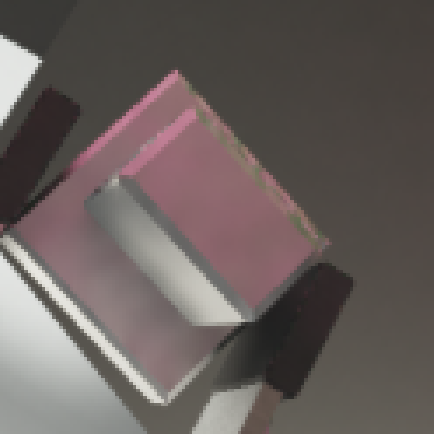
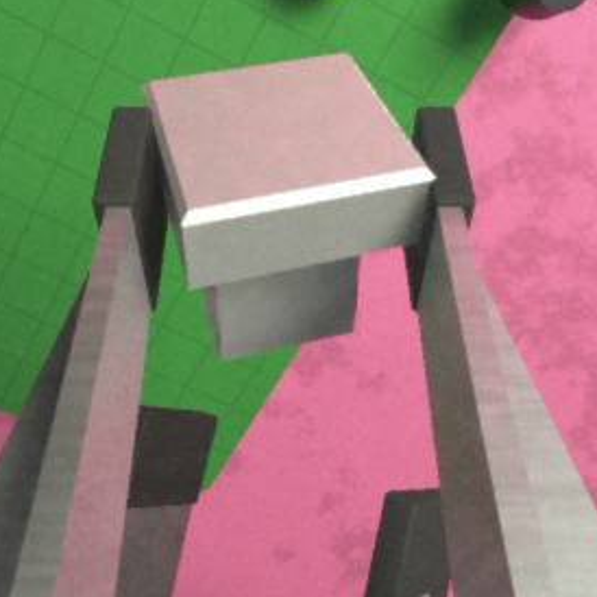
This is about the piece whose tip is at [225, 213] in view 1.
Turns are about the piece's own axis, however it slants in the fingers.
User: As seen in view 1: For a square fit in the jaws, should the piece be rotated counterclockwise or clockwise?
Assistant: Counterclockwise
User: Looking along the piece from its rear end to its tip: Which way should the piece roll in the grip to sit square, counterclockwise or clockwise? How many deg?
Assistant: 16 degrees clockwise
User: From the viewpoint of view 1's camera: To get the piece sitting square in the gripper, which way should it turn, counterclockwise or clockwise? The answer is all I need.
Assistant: Counterclockwise
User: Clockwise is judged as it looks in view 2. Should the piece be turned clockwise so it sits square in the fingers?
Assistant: Yes
